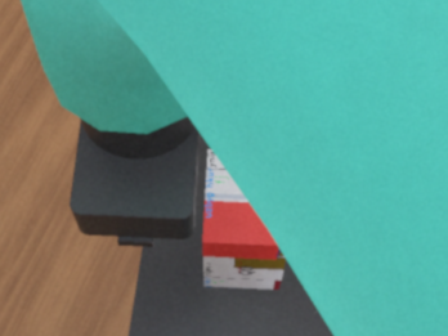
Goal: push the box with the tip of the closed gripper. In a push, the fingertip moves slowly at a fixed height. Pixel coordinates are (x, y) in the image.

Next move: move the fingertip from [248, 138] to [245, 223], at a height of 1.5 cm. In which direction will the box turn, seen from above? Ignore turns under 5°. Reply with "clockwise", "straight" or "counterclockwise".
straight
